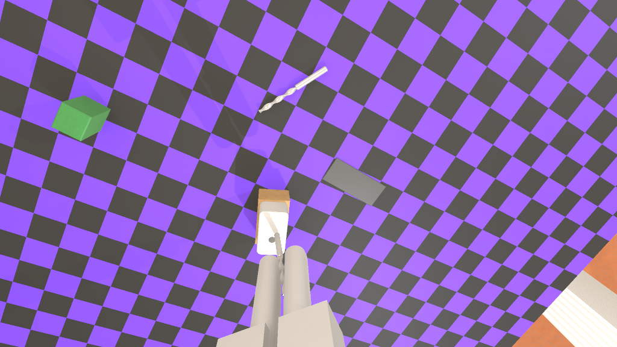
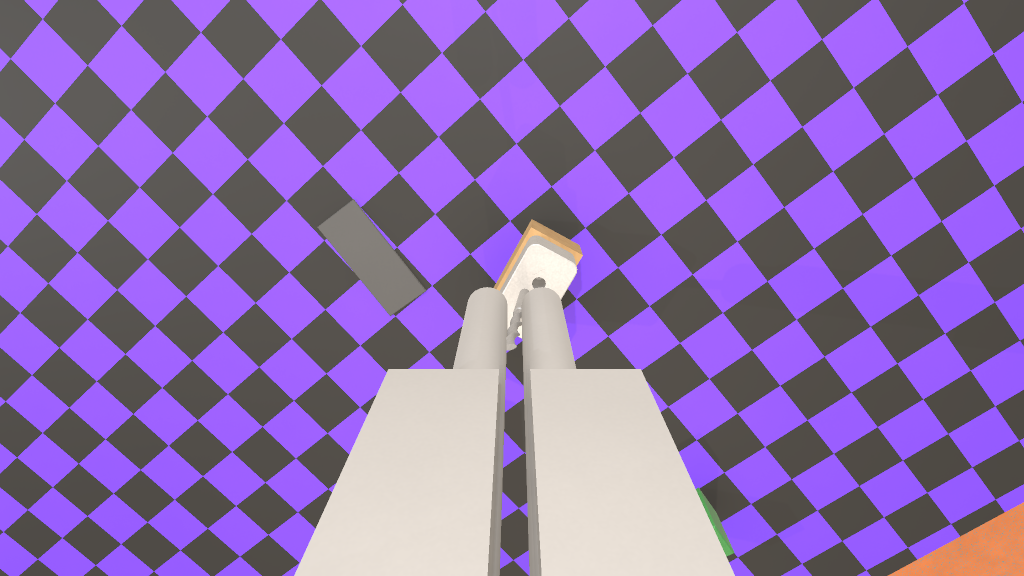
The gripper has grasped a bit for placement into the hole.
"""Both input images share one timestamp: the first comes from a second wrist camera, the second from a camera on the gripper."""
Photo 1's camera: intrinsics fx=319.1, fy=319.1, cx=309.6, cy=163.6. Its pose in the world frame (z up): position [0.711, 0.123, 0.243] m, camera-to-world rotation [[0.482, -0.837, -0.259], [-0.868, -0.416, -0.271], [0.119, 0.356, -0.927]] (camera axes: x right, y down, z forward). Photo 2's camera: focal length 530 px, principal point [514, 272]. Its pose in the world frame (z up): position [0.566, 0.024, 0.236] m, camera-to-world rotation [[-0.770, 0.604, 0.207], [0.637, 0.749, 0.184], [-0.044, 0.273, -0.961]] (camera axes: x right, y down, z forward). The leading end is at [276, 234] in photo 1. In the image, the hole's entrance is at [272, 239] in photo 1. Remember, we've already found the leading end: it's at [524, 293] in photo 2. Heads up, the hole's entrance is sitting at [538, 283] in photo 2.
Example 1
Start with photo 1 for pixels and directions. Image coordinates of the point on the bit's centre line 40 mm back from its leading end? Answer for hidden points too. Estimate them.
[283, 276]
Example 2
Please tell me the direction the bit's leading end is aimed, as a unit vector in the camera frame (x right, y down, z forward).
[-0.18, -0.38, 0.91]
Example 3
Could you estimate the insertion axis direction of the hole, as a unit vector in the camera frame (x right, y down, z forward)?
[-0.12, -0.36, 0.93]
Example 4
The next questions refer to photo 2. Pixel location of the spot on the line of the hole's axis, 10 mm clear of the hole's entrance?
[538, 292]
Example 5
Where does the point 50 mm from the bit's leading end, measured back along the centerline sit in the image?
[510, 343]
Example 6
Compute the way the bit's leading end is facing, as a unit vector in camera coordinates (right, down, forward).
[0.09, -0.22, 0.97]
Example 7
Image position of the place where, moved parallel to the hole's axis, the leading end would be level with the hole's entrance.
[524, 292]
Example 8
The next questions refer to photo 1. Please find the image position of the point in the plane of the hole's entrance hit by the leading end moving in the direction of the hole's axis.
[276, 233]
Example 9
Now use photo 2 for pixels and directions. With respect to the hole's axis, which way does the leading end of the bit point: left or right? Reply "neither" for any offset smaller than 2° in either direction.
Right
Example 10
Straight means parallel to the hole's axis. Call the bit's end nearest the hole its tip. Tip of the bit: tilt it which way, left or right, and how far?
3° to the left
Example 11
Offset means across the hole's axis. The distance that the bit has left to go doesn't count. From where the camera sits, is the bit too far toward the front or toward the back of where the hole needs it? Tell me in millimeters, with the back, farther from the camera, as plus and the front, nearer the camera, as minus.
+3.4 mm
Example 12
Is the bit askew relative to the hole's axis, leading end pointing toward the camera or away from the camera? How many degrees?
Away, 3°
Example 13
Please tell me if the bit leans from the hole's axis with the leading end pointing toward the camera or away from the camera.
Away
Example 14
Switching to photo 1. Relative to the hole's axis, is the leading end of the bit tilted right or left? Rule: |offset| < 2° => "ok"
Left
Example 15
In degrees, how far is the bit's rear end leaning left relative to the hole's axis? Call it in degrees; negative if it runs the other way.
-4
